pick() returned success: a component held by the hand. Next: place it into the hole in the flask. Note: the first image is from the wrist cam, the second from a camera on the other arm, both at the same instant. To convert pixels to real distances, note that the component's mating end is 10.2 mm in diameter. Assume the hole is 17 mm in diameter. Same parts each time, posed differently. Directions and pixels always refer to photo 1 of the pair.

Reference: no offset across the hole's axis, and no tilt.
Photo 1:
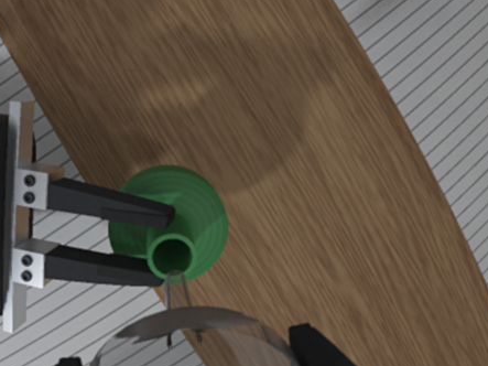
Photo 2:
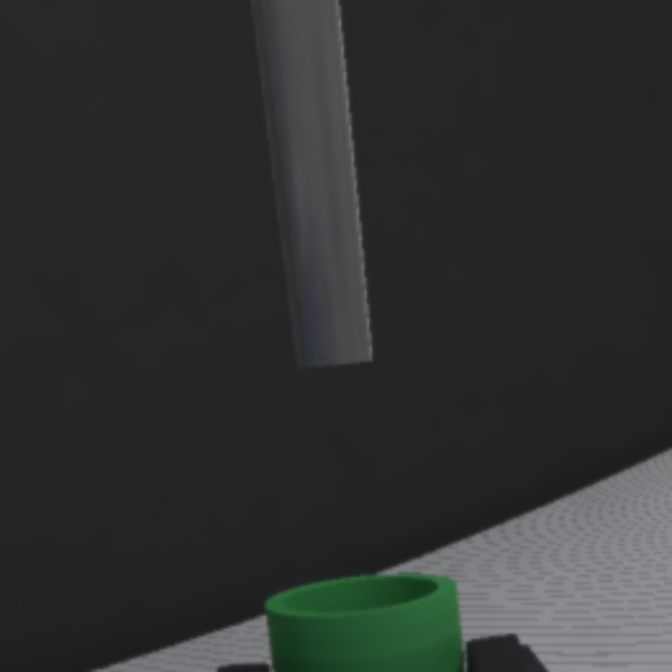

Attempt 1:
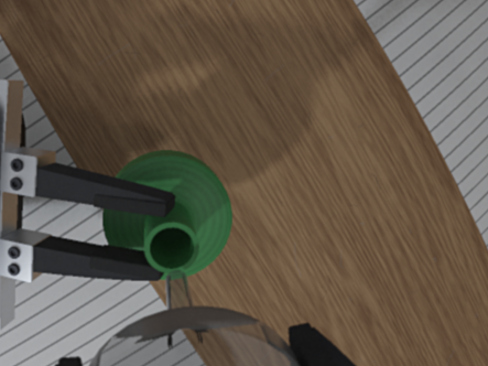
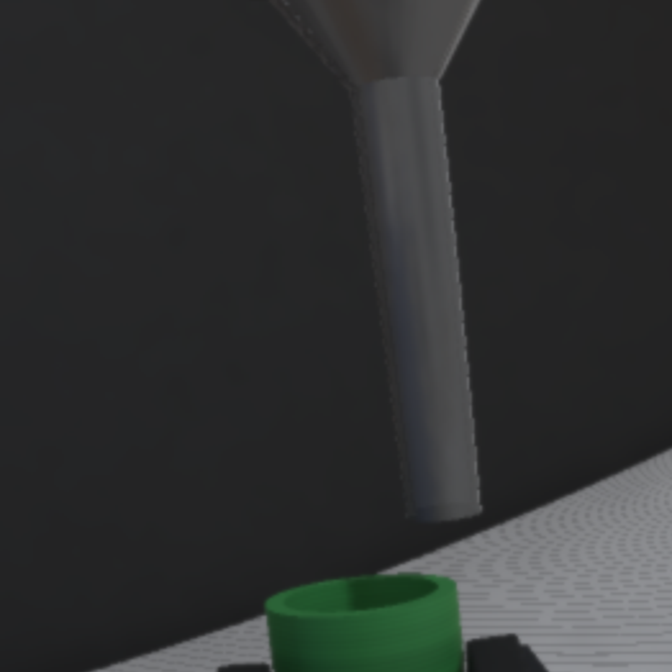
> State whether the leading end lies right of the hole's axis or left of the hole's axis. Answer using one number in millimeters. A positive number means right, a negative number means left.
+0.1

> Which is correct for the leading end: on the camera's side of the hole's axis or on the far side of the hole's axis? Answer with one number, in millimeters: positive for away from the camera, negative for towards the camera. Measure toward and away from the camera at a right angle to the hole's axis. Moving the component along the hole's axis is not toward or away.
+10.4
